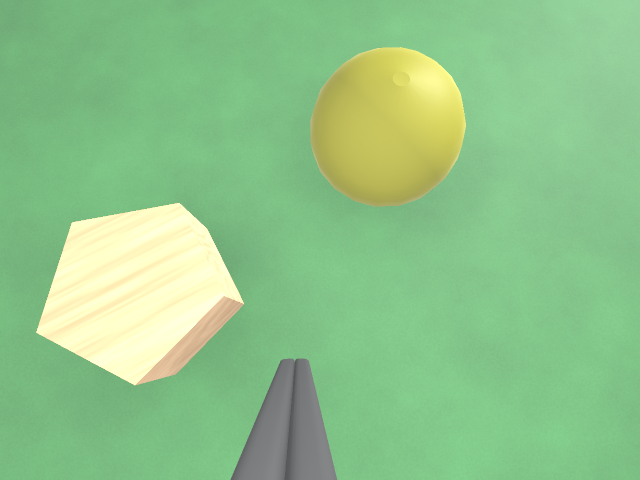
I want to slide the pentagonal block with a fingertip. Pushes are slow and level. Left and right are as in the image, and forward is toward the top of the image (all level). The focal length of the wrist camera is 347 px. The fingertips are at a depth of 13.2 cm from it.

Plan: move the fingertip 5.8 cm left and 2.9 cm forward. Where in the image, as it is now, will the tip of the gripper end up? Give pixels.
(152, 292)

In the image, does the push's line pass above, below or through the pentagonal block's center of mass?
Through it

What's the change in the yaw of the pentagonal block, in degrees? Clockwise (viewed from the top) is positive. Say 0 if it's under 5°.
0

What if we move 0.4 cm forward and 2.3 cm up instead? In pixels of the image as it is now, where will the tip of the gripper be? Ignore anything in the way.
(290, 361)

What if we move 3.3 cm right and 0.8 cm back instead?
(383, 392)
